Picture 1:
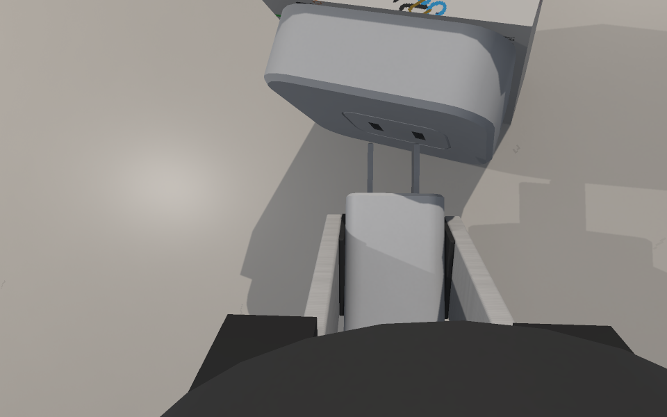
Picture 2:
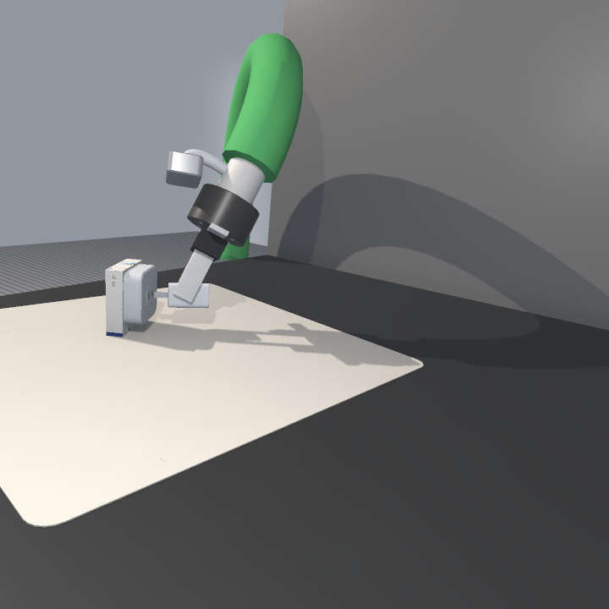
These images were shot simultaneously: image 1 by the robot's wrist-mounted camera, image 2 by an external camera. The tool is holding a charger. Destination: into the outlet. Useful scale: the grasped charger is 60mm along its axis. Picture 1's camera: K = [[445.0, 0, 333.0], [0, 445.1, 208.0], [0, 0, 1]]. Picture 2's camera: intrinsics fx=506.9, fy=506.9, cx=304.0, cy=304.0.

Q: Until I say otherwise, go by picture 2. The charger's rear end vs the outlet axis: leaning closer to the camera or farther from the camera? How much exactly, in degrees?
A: farther, 15°

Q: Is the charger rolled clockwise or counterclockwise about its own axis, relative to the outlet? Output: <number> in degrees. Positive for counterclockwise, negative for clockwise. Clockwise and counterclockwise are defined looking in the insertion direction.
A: -15

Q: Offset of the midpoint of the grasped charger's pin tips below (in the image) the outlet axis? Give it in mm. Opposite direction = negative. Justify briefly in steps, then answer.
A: Leading end at [154, 294], outlet at [150, 294]
Gap along the axis ≈ 4.2 mm
Pushed straight in, it lands at [150, 294]
Its miss has a component of 0.1 px up in the image
Scale that way ≈ 0.89 px/mm
Offset = 0.1 / 0.89 = 0.1 mm
Answer: -0.1

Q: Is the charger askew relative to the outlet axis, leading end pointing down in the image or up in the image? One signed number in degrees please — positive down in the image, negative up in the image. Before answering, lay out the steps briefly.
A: Leading end at [154, 294]
50 mm back along its center line: [199, 295]
If it were straight, that would be at [198, 298]
The difference has a component of 3.2 px up in the image
At about 0.88 px/mm, that's 3.2 / 0.88 = 3.6 mm
Its rear end leans asin(3.6 / 50) = 4° that way, so its leading end points down in the image
Answer: +4
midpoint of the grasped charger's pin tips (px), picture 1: [392, 145]
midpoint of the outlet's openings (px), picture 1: [397, 131]
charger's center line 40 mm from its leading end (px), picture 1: [391, 287]
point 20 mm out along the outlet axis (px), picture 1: [377, 198]
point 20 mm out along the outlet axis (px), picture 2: [168, 296]
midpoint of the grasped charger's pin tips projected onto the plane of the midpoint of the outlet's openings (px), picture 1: [397, 131]
